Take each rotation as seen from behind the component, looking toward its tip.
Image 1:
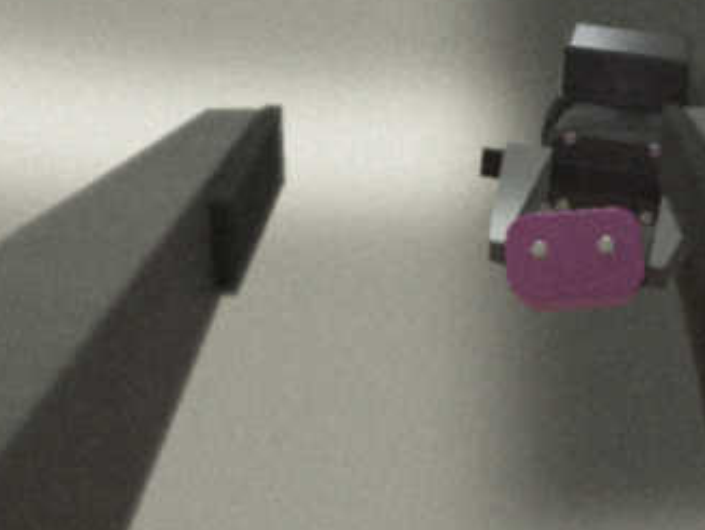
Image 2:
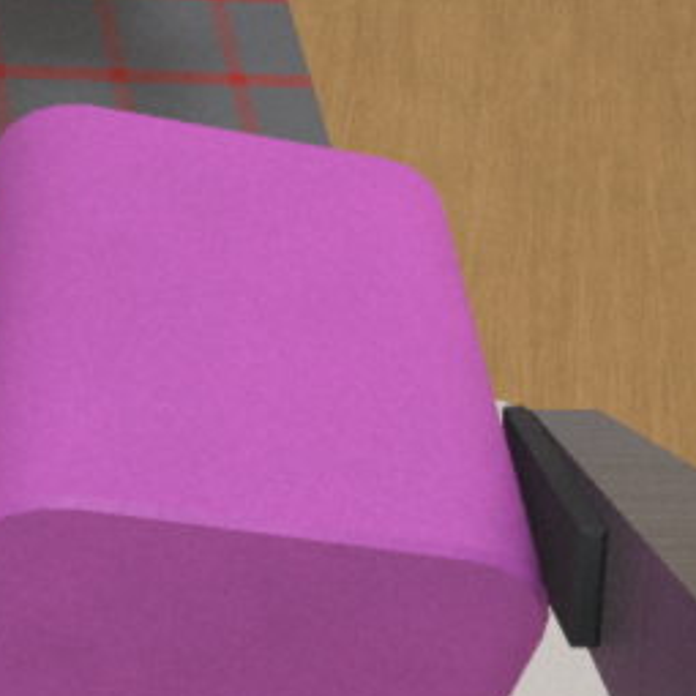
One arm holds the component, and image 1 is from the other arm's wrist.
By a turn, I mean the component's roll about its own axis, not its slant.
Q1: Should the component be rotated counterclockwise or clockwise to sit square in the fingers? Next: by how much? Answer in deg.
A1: 13° counterclockwise
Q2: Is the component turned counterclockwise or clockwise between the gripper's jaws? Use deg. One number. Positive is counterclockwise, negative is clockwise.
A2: -13
